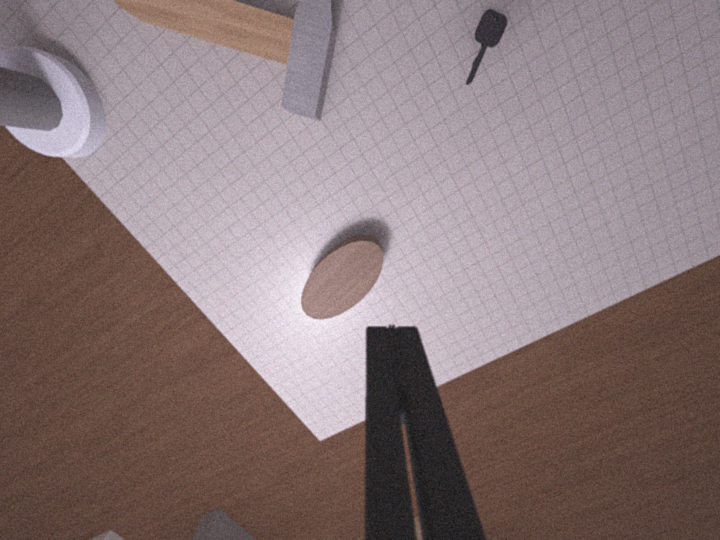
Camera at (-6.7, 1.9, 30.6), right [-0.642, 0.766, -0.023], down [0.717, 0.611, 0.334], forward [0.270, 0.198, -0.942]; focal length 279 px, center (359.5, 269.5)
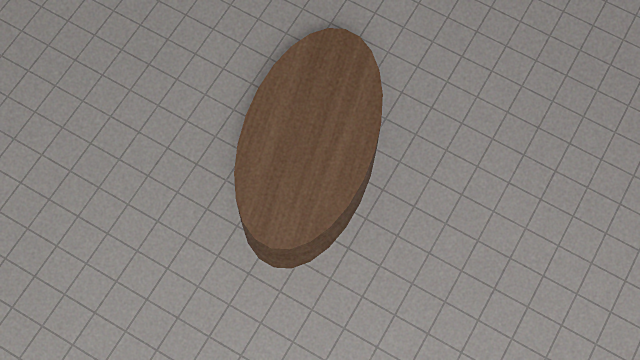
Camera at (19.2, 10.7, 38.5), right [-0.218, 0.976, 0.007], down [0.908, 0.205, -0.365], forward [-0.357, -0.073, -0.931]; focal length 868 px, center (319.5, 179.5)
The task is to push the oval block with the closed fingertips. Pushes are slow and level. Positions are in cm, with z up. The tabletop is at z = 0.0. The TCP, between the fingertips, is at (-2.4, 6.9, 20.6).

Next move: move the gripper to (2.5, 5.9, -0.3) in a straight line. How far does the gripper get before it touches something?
About 18.1 cm
